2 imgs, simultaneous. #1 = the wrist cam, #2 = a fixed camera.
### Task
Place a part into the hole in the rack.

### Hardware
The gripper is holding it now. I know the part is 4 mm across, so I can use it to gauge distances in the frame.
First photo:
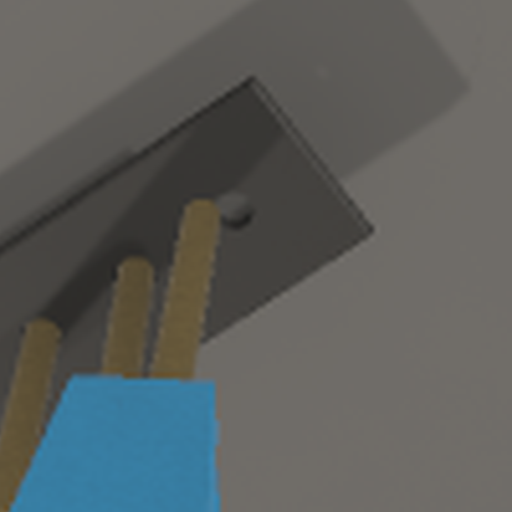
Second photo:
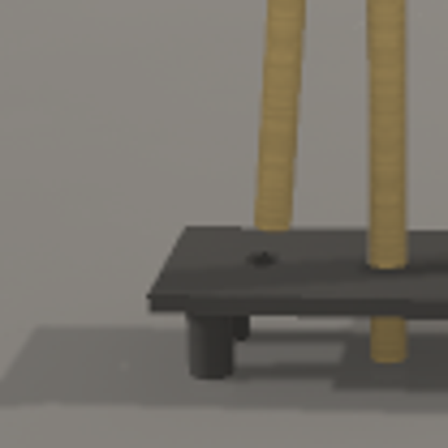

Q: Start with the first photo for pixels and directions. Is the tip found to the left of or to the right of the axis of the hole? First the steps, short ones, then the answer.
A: Tip at (202, 215), hole at (233, 211)
Gap along the axis ≈ 4.7 mm
Pushed straight in, it lands at (204, 197)
Its miss has a component of 30.1 px to the left
Scale that way ≈ 9.2 px/mm
Offset = 30.1 / 9.2 = 3.3 mm
Answer: Left
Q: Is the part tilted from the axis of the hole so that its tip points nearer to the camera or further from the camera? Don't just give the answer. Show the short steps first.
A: Tip at (202, 215)
30 mm back along its center line: (173, 368)
If it were straight, that would be at (190, 349)
The difference has a component of 21.3 px further from the camera
At about 9.44 px/mm, that's 21.3 / 9.44 = 2.3 mm
Its rear end leans asin(2.3 / 30) = 4° that way, so its tip points nearer to the camera
Answer: Nearer
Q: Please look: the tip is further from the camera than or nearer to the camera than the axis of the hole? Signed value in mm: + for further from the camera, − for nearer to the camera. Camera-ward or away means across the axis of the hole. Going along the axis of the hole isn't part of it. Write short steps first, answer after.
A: The first photo: tip at (202, 215), hole at (233, 211)
The second photo: tip at (272, 227), hole at (263, 259)
Let g be the gap along the axis, d the offset away from the first photo's camera, and s the offset to the right in the first photo
s ≈ -3.3 mm
In the first photo it looks 0.6 mm out along the axis: 0.41 g + 0.91 d + 0.02 s = 0.6
In the second photo it looks 3.3 mm out along the axis: 0.95 g + 0.21 d + 0.24 s = 3.3
Solving: g = 4.6 mm, d = -1.3 mm
Answer: -1.3
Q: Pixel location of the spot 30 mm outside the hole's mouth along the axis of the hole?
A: (226, 341)
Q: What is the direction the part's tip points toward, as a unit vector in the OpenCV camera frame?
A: [-0.07, -0.32, 0.95]
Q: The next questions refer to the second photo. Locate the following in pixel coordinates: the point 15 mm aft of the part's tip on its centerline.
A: (281, 87)
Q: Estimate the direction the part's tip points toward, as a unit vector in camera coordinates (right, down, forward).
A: [-0.05, 0.90, 0.43]
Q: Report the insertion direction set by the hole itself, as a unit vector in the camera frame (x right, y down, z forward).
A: [0.03, 0.89, 0.45]
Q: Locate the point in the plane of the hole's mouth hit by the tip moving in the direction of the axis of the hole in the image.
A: (273, 269)
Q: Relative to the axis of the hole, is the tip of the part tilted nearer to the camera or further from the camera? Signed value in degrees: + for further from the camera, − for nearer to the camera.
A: -1
